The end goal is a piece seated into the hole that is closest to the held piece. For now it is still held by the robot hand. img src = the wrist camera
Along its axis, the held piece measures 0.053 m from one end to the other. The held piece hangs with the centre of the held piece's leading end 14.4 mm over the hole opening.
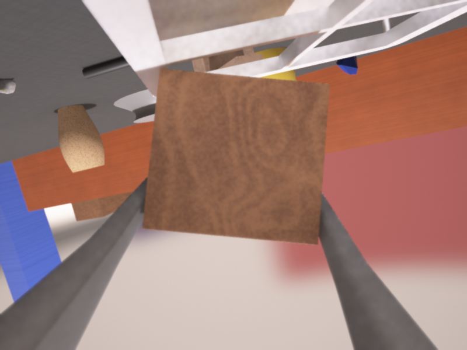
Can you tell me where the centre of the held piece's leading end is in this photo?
(242, 101)
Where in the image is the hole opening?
(237, 68)
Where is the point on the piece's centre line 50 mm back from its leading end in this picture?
(231, 220)
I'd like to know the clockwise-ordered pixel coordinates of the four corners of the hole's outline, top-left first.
(166, 65), (328, 31), (281, 69), (174, 93)
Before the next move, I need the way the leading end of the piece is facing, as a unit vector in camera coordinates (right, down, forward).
[0.09, -0.99, 0.06]
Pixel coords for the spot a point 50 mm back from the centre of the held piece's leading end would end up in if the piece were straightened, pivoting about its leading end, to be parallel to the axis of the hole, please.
(268, 214)
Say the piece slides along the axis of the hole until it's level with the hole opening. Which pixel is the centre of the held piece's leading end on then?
(234, 66)
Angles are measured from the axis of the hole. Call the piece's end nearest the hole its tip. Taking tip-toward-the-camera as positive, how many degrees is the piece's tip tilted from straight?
-12.5 degrees
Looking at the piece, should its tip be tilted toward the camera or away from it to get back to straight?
toward
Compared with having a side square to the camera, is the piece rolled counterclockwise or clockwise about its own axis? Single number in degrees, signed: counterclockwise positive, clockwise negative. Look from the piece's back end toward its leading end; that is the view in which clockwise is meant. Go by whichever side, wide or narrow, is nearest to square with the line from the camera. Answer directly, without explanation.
0.0
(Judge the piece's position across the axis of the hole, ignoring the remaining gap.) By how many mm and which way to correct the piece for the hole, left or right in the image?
1 mm right
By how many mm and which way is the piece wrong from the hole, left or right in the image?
1 mm left
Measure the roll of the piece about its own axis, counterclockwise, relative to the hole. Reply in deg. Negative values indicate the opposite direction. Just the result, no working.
7.3
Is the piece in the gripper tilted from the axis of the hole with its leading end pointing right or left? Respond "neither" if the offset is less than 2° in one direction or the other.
right
